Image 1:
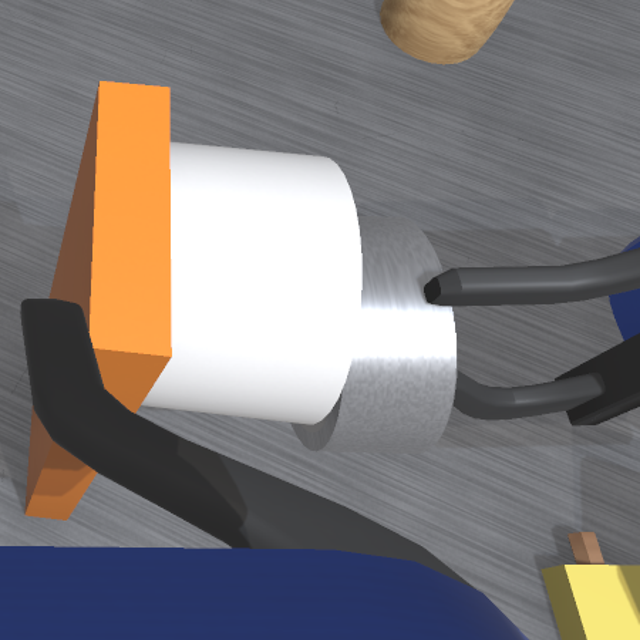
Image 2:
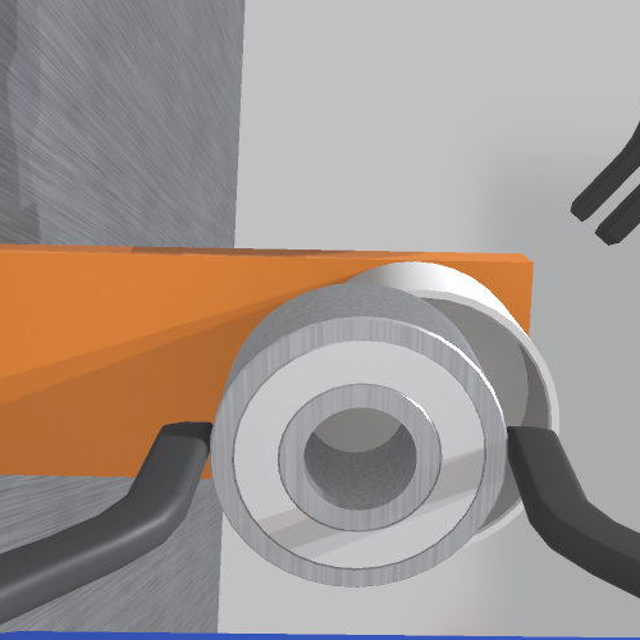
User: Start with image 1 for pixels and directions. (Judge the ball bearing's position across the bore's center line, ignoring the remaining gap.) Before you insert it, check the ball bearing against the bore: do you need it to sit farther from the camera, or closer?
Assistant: Closer
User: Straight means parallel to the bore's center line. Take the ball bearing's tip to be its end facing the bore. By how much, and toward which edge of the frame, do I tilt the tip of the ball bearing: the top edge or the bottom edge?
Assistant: 5° toward the top edge
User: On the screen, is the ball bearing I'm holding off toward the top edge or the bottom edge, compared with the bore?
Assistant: bottom
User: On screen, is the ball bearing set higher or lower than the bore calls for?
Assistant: lower
